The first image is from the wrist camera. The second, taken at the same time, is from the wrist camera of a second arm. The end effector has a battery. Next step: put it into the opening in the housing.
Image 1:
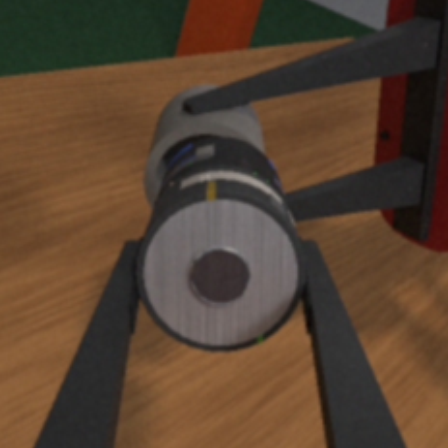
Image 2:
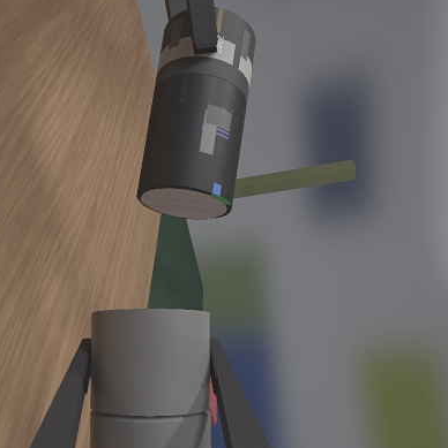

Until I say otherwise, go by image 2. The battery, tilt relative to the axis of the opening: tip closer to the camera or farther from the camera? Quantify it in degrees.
0.4° closer
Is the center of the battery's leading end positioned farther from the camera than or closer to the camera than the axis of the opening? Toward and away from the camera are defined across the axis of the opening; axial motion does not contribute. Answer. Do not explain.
closer
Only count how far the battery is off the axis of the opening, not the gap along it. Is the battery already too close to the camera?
Yes
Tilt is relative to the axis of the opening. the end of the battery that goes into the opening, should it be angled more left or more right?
right
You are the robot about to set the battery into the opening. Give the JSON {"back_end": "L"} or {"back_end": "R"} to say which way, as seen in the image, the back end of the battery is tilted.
{"back_end": "R"}
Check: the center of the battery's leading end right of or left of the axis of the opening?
right
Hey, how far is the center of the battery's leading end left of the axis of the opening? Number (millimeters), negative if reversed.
-11.6
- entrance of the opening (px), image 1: (205,182)
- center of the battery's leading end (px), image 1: (221,195)
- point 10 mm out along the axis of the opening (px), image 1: (205,194)
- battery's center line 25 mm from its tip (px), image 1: (221,221)
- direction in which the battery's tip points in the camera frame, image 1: [-0.01, -0.23, 0.97]
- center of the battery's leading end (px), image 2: (183,204)
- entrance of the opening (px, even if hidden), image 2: (150,313)
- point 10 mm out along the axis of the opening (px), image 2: (150,285)
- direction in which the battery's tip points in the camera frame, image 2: [-0.16, 0.98, -0.09]
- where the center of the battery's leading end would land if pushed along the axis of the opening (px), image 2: (184,312)
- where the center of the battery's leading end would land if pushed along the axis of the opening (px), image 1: (221,149)
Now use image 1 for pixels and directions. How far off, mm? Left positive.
-4.7 mm
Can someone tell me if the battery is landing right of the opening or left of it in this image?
It's landing right of it.
